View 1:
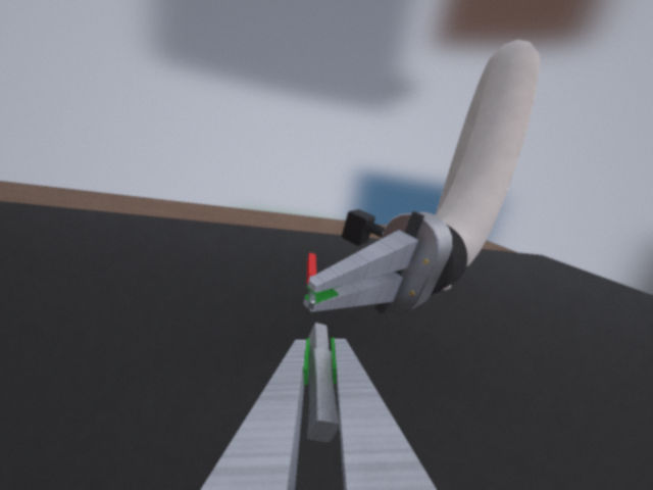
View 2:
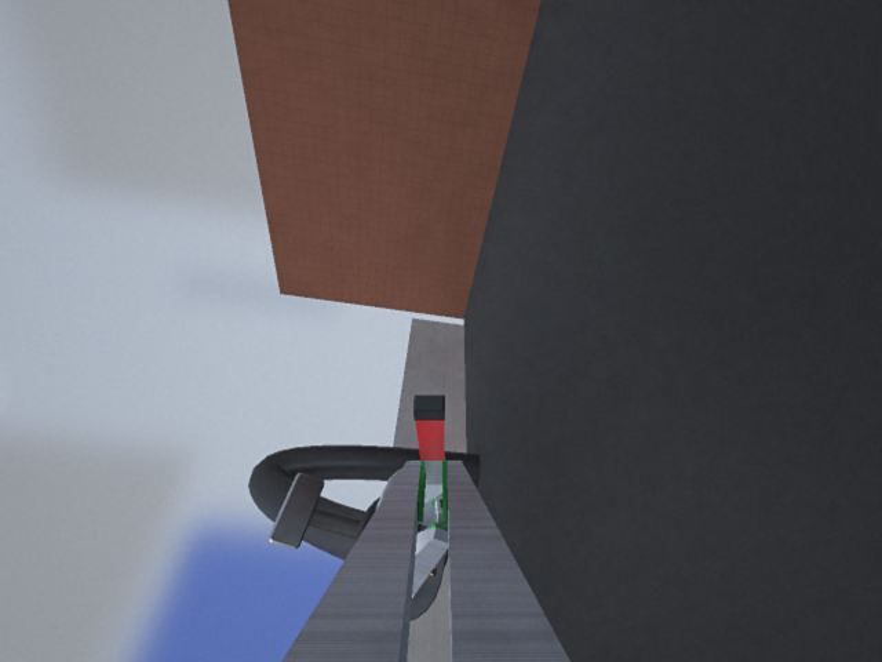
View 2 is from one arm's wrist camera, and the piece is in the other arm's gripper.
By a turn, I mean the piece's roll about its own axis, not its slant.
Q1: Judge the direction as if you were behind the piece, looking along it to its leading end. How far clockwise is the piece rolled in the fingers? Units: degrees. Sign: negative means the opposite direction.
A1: 23
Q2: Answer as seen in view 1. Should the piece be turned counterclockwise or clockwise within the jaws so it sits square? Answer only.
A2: Counterclockwise
